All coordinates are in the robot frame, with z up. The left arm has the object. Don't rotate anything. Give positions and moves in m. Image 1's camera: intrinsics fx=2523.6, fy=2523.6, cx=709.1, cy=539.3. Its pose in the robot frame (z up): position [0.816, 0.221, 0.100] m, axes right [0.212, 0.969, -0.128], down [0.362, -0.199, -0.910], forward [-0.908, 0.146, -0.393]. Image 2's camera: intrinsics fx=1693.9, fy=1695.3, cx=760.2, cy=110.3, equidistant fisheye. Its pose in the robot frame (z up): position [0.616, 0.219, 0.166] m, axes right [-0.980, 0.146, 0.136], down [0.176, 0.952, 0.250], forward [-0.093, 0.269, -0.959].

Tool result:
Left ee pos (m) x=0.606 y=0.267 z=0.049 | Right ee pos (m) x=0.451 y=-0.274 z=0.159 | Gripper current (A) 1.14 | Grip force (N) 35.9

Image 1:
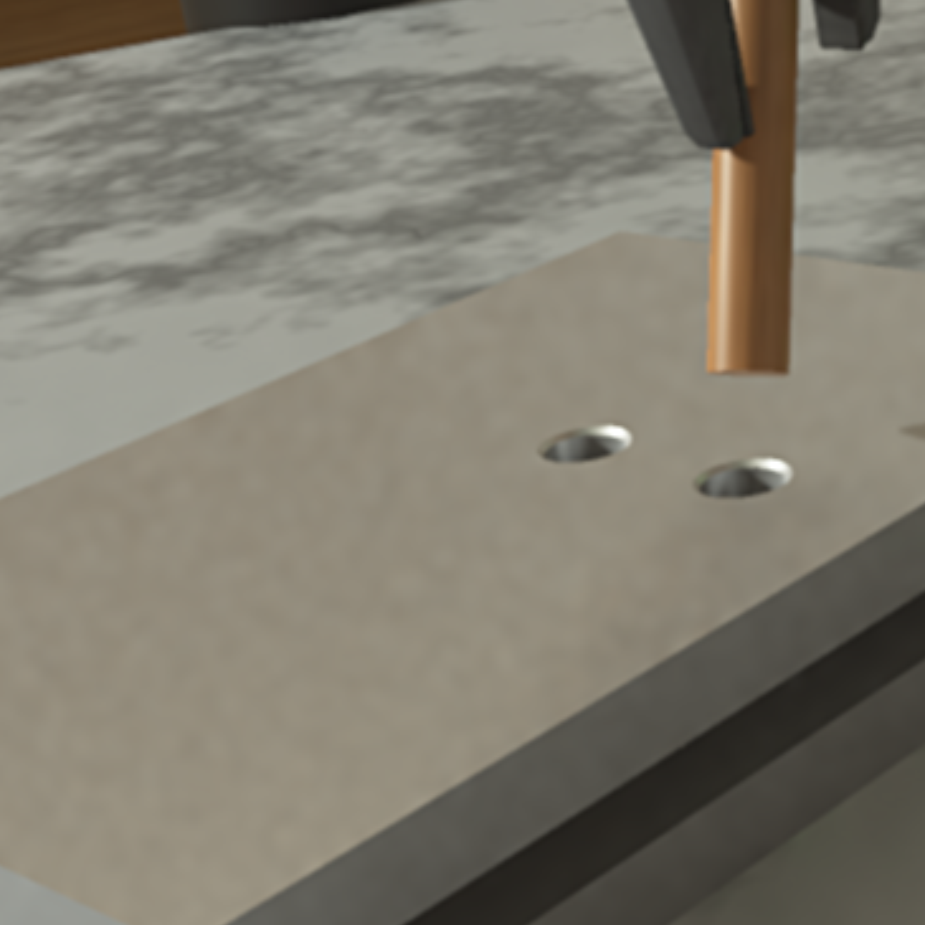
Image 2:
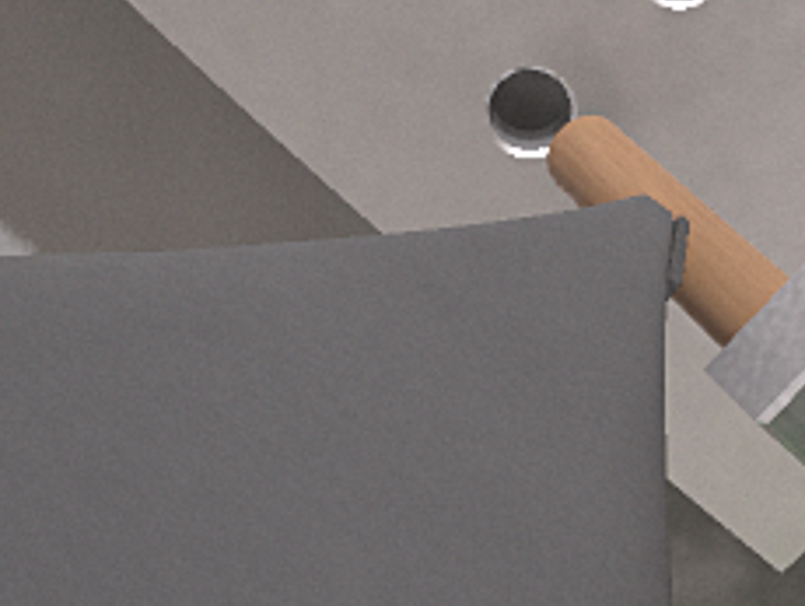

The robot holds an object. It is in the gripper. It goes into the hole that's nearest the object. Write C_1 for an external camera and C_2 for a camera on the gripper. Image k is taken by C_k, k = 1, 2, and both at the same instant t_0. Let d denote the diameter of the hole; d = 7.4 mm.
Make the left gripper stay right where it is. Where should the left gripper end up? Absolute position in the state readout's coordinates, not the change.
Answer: x=0.606 y=0.267 z=0.049
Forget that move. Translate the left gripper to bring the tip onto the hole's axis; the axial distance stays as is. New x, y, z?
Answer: x=0.610 y=0.265 z=0.049
